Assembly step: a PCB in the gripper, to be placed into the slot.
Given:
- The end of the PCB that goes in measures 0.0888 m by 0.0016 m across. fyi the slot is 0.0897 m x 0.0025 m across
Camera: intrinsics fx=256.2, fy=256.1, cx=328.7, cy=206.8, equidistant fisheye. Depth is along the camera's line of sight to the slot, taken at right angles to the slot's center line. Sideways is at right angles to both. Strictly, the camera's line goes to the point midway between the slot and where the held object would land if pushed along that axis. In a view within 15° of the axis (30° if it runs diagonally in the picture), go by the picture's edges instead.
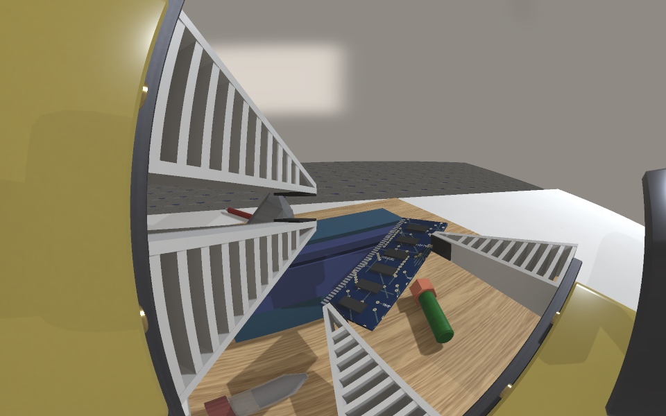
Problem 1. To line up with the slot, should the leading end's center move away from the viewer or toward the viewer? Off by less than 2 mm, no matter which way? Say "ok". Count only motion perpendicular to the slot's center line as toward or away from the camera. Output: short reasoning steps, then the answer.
Leading end at (367, 255), slot at (353, 250)
Gap along the axis ≈ 15.9 mm
Pushed straight in, it lands at (353, 245)
Its miss has a component of 3.1 px toward the viewer
Scale that way ≈ 1.09 px/mm
Offset = 3.1 / 1.09 = 2.8 mm
Answer: Away

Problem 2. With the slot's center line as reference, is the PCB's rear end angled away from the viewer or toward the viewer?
Away

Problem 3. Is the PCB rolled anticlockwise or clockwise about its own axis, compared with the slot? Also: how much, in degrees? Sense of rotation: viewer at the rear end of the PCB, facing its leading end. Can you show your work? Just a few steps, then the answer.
Across its leading end, its midline runs from (321, 302) to (401, 220)
Matched to the slot, that would run from (316, 282) to (402, 236)
So it's rolled about 18° anticlockwise
Answer: Anticlockwise, 18 degrees

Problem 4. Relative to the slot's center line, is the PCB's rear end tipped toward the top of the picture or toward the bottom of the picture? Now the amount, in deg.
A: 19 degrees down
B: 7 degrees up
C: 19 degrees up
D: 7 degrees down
C

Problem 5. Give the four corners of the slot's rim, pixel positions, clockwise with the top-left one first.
(291, 264), (401, 235), (401, 238), (291, 268)

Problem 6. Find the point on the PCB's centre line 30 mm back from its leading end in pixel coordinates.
(411, 266)

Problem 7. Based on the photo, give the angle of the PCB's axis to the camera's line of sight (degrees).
55 degrees

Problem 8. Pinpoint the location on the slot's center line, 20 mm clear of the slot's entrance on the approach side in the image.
(371, 264)

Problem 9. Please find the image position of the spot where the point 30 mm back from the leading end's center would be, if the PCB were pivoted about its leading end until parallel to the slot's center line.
(400, 280)
